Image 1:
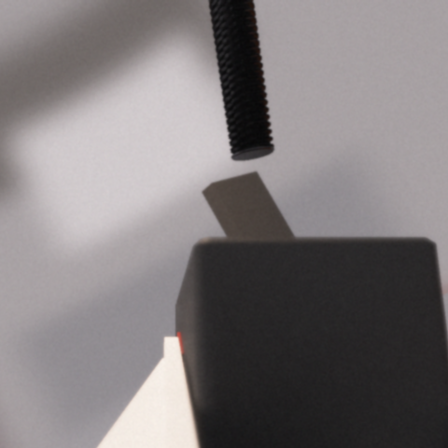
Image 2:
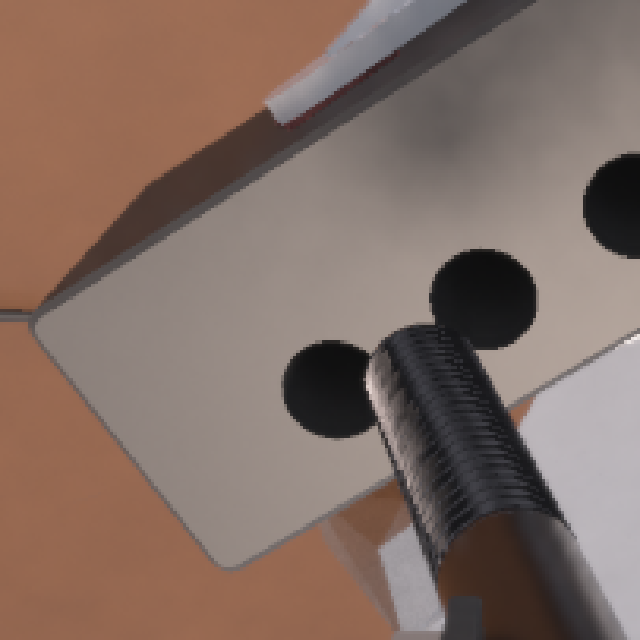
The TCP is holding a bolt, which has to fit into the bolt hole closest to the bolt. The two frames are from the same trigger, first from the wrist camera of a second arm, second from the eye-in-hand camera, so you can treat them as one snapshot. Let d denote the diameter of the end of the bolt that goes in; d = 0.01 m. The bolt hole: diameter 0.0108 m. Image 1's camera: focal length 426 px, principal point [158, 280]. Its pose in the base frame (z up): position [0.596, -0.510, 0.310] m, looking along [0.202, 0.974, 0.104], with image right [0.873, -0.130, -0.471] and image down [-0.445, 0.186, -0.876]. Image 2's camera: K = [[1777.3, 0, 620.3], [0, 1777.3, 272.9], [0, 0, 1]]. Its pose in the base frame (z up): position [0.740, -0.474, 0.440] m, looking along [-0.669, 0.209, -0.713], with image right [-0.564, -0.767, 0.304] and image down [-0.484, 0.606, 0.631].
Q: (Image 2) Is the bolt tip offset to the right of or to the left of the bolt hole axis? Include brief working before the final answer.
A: Tip at [422, 375], bolt hole at [483, 300]
Gap along the axis ≈ 28.0 mm
Pushed straight in, it lands at [452, 266]
Its miss has a component of 38.5 px left
Scale that way ≈ 10.19 px/mm
Offset = 38.5 / 10.19 = 3.8 mm
=> left
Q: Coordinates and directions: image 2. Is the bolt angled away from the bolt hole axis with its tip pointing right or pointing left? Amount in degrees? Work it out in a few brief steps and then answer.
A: Tip at [422, 375]
30 mm back along its center line: [495, 541]
If it were straight, that would be at [375, 545]
The difference has a component of 116.0 px right
At about 14.83 px/mm, that's 116.0 / 14.83 = 7.8 mm
Its back end leans asin(7.8 / 30) = 15° that way, so its tip points left
=> left, 15°
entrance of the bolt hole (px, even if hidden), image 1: [237, 277]
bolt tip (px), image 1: [252, 155]
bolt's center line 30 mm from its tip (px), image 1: [233, 19]
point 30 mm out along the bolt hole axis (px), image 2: [457, 423]
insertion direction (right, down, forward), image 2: [0.00, -0.33, 0.95]
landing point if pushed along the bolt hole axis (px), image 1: [258, 278]
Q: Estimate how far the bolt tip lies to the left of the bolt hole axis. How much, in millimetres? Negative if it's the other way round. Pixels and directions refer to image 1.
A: -4.3
